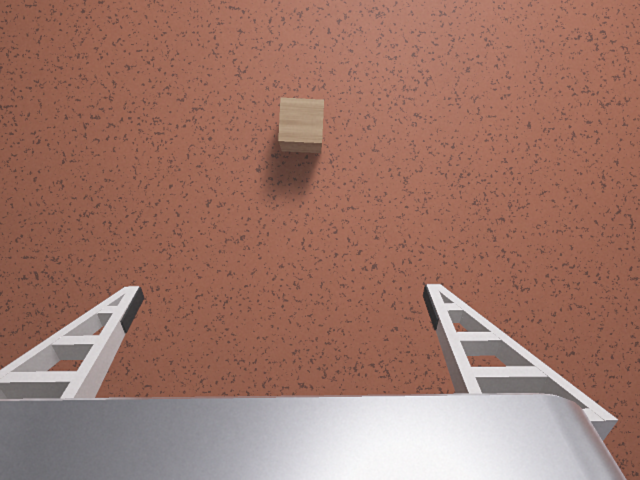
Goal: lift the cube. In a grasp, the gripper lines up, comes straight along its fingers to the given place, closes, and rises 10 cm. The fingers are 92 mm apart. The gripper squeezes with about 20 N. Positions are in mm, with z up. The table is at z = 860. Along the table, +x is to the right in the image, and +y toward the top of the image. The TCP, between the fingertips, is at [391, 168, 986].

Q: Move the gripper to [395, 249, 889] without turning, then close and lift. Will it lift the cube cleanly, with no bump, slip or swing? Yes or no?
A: No

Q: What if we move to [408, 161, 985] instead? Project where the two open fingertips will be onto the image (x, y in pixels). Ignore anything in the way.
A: [196, 311] and [473, 308]

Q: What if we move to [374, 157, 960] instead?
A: [127, 311] and [362, 309]

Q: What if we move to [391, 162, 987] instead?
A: [141, 311] and [424, 308]

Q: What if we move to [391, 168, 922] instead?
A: [199, 276] and [387, 275]
